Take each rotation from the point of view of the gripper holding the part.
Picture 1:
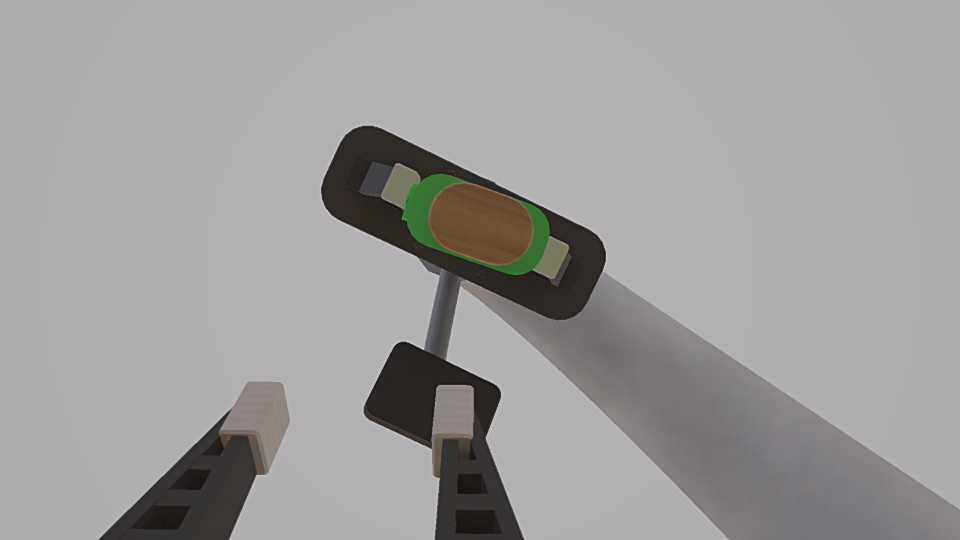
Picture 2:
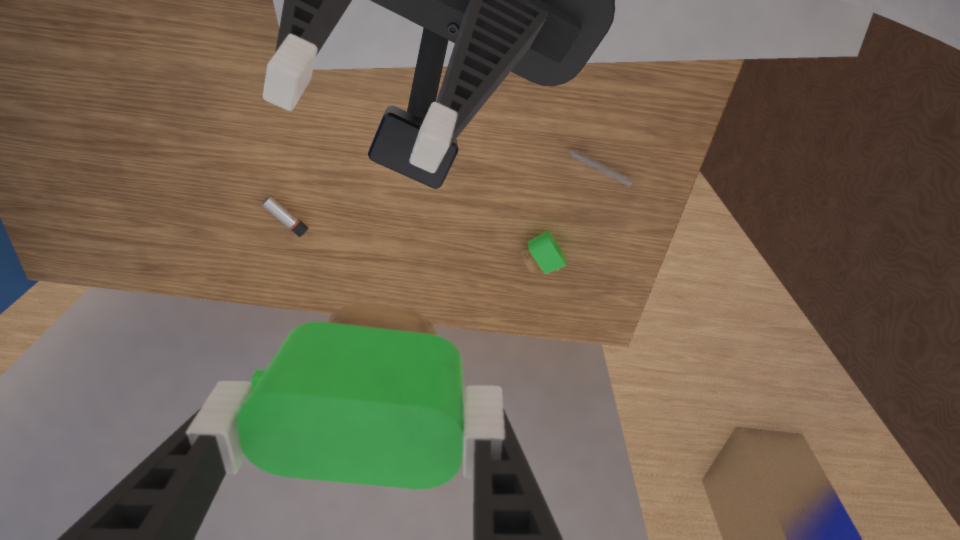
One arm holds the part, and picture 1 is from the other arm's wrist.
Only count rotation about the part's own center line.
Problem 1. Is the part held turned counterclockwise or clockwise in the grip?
clockwise

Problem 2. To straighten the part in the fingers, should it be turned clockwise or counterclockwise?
counterclockwise

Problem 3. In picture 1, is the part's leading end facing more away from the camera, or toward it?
toward
